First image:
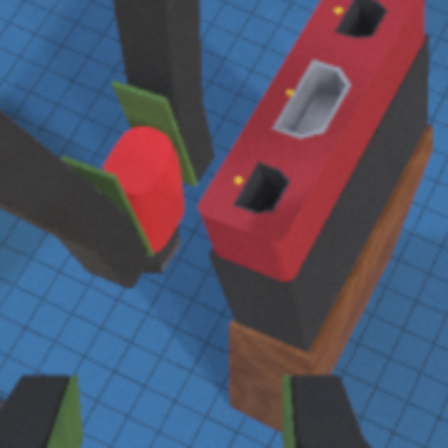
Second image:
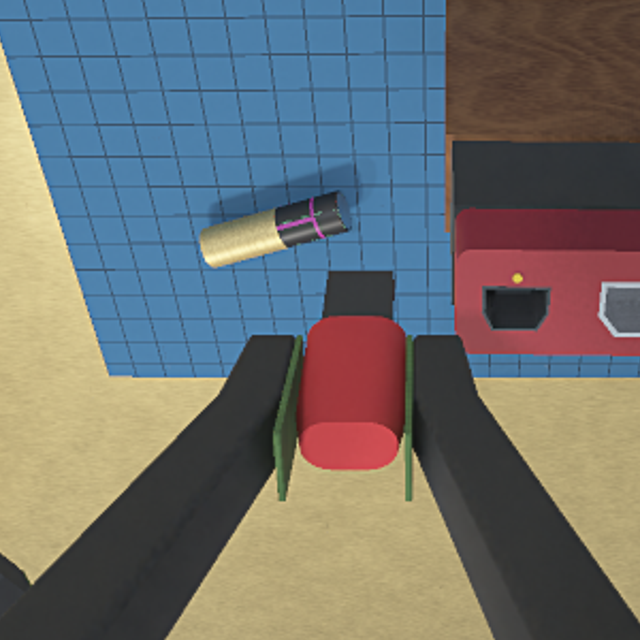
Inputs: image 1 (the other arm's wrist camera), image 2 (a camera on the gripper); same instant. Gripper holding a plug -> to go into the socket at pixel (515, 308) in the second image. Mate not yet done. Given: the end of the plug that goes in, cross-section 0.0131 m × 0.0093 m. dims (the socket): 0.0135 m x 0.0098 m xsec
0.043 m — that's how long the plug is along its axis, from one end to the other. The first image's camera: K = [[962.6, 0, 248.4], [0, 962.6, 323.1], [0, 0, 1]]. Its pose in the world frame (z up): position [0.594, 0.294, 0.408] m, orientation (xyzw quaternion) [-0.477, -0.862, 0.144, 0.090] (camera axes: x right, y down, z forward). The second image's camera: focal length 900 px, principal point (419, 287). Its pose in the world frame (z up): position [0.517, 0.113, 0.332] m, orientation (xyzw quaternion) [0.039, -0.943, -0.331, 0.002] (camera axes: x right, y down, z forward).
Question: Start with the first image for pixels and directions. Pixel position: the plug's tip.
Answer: (155, 250)
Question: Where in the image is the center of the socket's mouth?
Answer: (263, 190)
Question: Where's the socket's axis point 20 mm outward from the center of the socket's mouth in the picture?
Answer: (252, 146)
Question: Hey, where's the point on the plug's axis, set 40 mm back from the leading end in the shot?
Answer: (139, 167)
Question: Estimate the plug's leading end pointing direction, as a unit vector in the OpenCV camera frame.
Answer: [-0.01, 0.36, 0.93]
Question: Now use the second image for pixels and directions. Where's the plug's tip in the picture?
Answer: (361, 288)
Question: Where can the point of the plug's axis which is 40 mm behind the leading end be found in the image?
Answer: (349, 434)
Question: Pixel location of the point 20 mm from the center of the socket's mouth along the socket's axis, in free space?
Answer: (522, 357)
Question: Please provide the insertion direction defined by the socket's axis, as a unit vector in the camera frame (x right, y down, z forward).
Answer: [0.02, -0.46, 0.89]
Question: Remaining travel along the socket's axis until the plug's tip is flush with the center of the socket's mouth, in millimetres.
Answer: 13 mm
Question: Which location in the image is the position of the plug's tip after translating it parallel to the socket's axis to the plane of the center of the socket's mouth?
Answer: (366, 260)
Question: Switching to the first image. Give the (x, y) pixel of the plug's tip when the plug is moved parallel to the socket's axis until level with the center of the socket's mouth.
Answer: (167, 275)
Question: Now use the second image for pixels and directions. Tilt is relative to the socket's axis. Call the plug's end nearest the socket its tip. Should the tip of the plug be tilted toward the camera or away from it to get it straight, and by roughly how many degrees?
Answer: Away from the camera, 10°
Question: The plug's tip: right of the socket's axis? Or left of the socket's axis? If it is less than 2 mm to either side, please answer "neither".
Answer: left
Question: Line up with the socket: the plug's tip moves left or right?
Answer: right
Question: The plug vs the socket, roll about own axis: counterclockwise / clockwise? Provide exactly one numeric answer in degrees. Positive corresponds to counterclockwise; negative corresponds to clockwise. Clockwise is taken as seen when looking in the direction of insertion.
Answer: 0
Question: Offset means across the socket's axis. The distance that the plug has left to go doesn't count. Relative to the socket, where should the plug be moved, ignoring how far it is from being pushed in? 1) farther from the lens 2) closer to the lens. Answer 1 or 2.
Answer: 1
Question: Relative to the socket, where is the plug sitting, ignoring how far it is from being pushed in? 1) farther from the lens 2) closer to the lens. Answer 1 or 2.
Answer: 2
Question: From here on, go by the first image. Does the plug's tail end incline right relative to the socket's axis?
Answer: yes
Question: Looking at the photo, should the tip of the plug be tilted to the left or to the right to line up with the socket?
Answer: To the right.
